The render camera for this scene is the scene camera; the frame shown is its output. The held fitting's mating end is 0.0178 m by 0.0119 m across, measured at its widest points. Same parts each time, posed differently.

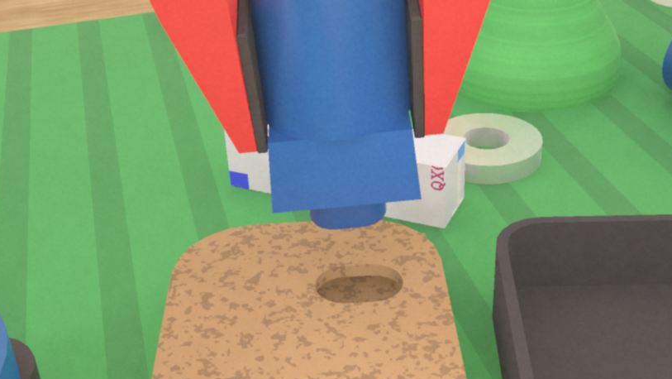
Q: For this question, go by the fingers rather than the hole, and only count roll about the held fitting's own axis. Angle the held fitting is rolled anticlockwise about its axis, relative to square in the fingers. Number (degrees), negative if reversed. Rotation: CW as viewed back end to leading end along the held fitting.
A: 0
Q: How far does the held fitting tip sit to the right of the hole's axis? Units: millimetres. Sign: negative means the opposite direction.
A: -2
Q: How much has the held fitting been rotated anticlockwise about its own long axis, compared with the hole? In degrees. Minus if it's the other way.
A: 0
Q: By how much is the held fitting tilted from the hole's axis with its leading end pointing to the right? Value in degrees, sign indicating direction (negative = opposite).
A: 3
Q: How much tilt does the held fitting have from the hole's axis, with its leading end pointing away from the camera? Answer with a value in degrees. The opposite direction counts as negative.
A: 0

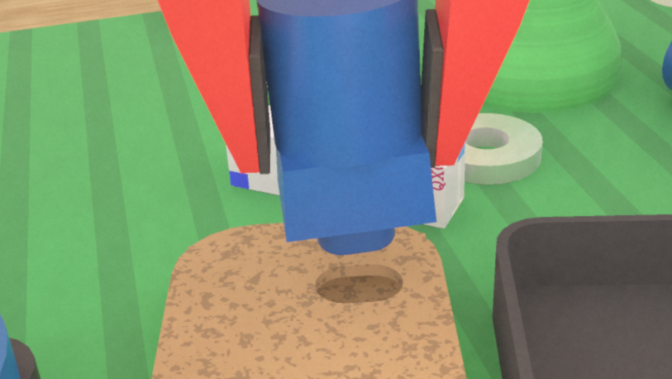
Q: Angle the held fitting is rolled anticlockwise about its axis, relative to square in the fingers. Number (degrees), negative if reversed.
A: 5
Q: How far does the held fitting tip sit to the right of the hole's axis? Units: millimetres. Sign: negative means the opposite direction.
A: 0
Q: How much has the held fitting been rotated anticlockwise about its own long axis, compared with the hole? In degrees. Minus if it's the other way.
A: 5
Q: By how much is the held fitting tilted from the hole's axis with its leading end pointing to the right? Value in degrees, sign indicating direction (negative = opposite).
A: 2
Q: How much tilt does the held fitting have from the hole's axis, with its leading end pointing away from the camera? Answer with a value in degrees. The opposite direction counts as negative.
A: 0

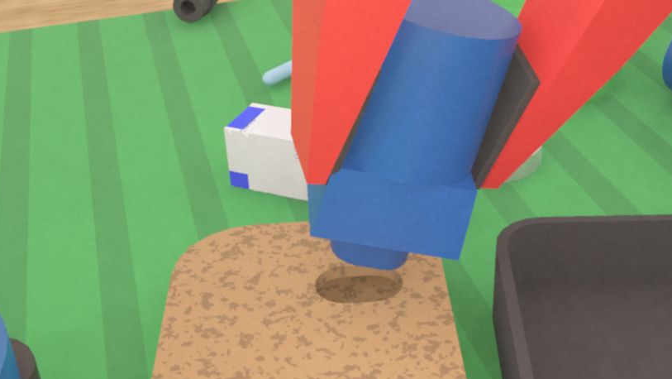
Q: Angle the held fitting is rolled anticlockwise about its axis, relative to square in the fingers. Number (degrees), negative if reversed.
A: -15
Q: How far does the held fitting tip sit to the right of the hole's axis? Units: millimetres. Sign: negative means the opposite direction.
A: 2
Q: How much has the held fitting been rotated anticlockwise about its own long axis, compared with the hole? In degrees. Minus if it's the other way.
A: 2
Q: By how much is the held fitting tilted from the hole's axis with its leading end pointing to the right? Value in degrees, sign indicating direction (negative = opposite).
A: -16
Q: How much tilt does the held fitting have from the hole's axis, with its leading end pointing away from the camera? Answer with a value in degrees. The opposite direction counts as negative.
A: 0
